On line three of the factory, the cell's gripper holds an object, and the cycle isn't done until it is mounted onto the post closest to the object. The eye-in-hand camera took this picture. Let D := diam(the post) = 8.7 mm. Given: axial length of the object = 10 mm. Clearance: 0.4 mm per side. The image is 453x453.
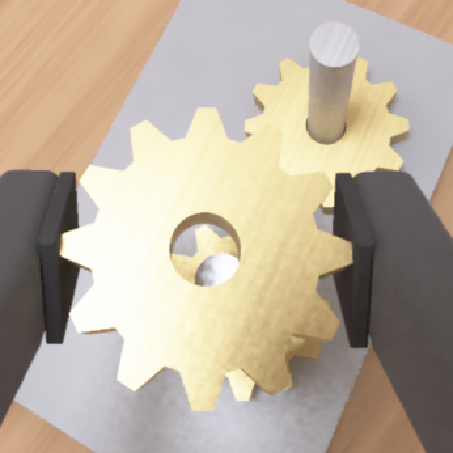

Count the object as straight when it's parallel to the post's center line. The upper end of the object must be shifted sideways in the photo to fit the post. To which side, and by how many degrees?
Left, 6°
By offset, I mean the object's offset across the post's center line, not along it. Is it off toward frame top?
Yes
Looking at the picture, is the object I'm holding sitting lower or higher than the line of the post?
higher
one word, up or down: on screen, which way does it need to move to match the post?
down
